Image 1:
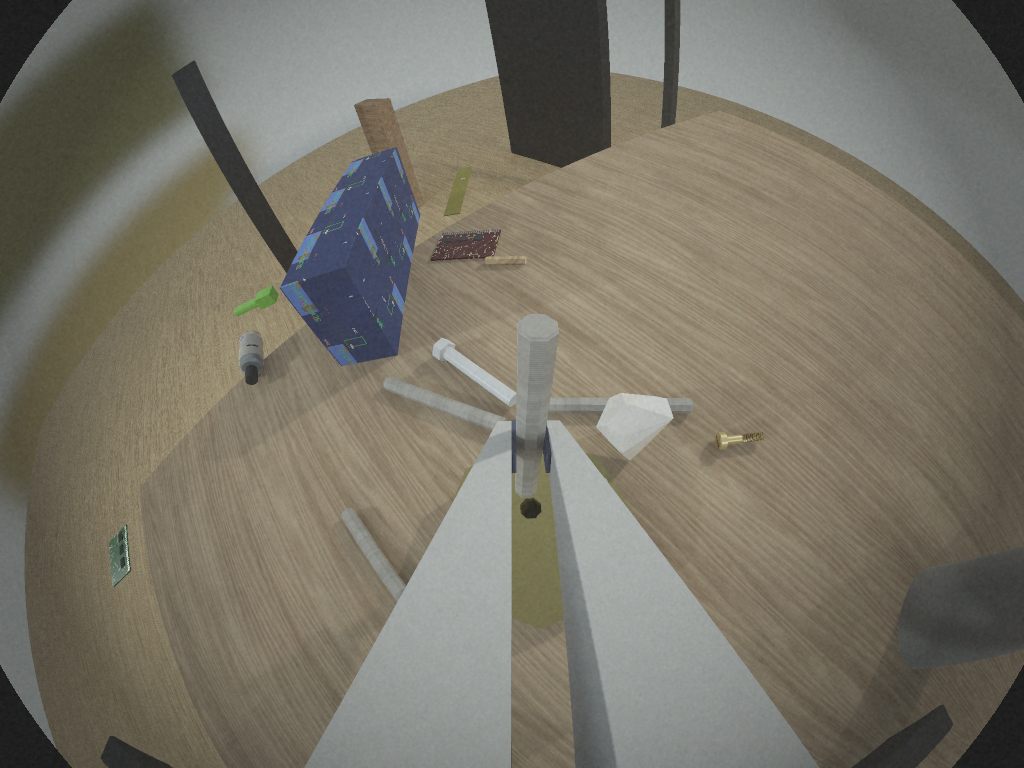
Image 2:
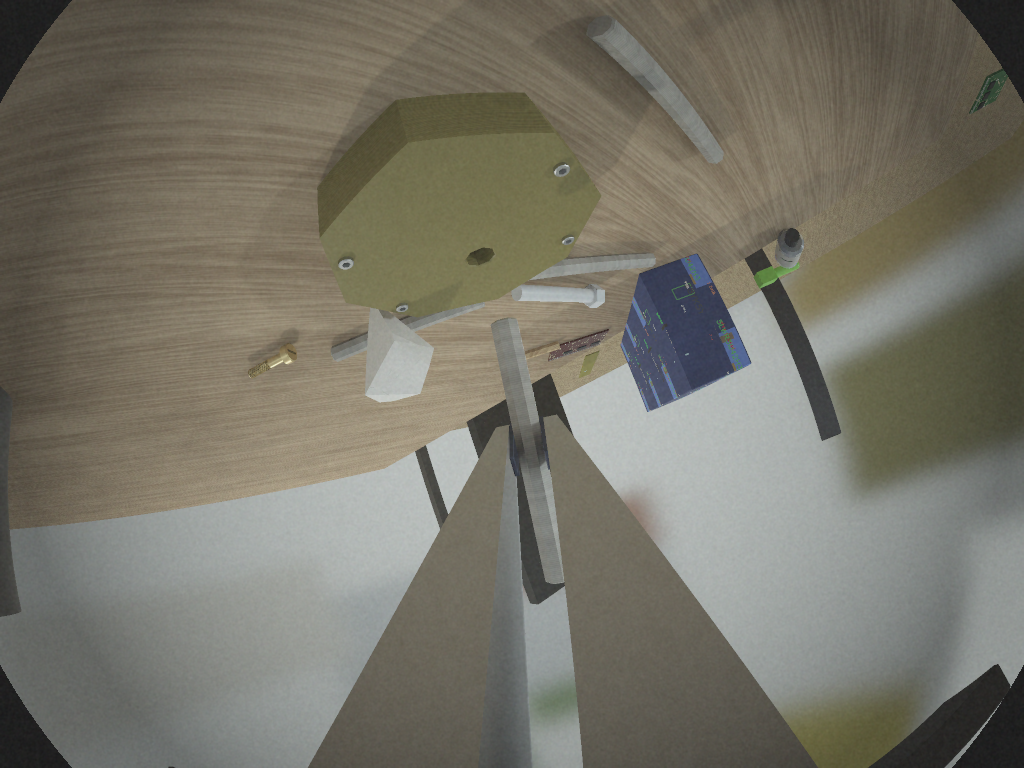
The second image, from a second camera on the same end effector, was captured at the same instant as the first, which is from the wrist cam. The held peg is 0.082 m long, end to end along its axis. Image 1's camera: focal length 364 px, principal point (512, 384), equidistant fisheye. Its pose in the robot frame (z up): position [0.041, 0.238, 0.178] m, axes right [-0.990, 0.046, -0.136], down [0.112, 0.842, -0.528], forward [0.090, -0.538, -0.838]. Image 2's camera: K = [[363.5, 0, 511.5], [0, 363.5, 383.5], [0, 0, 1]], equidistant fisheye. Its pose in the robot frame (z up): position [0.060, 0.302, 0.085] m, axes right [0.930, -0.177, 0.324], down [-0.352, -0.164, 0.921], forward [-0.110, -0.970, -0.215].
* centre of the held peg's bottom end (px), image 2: (503, 321)
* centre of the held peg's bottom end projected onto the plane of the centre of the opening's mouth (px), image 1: (530, 502)
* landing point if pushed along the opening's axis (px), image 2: (482, 262)
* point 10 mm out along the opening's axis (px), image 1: (528, 502)

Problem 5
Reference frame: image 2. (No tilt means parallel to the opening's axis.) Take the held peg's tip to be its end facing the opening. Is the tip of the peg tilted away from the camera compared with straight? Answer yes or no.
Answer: no
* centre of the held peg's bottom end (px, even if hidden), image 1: (525, 488)
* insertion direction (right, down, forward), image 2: [-0.32, -0.92, 0.22]
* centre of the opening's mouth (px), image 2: (480, 257)
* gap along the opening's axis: 2.27 cm

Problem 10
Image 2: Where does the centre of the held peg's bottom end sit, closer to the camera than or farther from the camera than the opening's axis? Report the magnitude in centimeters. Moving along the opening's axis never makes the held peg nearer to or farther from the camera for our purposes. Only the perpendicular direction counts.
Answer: 0.28 cm farther

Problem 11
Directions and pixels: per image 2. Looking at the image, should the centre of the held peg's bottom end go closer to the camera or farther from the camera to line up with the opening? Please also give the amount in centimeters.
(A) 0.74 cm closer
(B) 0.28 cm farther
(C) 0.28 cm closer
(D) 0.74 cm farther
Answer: C

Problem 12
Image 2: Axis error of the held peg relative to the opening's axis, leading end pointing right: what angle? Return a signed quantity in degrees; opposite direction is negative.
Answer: 8

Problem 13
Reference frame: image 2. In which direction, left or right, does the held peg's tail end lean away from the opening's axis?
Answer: left
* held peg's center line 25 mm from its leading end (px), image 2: (521, 401)
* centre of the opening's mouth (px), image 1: (530, 508)
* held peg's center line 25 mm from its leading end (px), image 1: (528, 459)

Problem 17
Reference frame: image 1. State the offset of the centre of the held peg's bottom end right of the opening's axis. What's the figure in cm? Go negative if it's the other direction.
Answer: 0.02

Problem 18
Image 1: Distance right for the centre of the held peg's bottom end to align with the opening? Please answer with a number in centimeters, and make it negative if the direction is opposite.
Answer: -0.02
